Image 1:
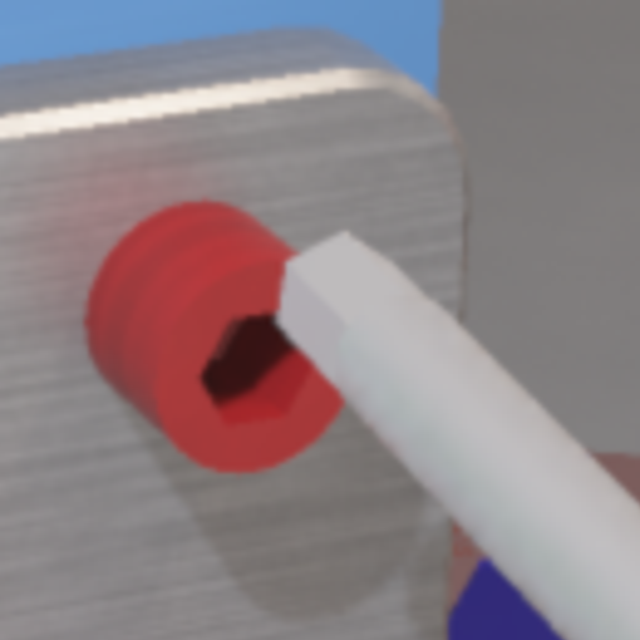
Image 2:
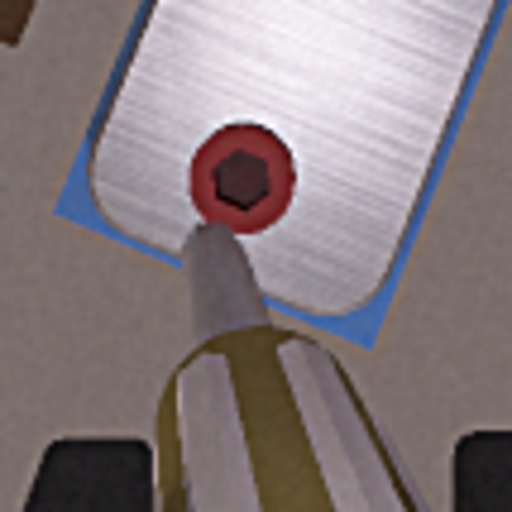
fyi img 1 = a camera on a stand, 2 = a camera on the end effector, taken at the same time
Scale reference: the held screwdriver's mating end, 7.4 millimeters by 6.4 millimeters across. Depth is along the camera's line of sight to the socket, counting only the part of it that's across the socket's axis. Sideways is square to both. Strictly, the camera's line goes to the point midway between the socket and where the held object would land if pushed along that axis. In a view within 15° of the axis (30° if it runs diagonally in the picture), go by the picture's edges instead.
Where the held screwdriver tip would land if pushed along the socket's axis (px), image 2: (214, 241)
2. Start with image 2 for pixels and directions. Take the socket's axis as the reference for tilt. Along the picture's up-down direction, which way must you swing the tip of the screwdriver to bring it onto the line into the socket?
Downward
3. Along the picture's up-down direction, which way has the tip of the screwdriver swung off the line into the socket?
Upward
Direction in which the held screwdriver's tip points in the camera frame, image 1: [-0.35, -0.25, 0.90]
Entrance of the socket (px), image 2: (241, 180)
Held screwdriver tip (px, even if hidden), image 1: (331, 289)
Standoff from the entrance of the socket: 8.1 mm
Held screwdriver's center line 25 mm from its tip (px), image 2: (221, 288)
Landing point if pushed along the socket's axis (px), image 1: (268, 237)
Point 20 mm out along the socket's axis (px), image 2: (236, 194)
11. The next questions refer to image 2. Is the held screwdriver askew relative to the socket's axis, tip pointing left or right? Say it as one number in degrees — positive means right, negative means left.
-5.2
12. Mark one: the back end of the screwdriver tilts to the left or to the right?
right
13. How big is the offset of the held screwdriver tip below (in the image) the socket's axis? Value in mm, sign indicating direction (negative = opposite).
7.3
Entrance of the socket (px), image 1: (258, 367)
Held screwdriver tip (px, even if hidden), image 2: (210, 249)
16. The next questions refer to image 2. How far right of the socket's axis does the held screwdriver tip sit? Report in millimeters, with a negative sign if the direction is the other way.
-3.4
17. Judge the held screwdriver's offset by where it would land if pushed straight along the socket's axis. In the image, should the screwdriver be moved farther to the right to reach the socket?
Yes
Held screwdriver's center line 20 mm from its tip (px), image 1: (465, 429)
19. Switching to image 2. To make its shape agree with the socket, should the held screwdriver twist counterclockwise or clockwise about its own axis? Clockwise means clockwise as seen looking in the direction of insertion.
Clockwise
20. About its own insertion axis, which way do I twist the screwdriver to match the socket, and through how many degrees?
Clockwise, through 23.3 degrees.
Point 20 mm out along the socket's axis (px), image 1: (418, 505)
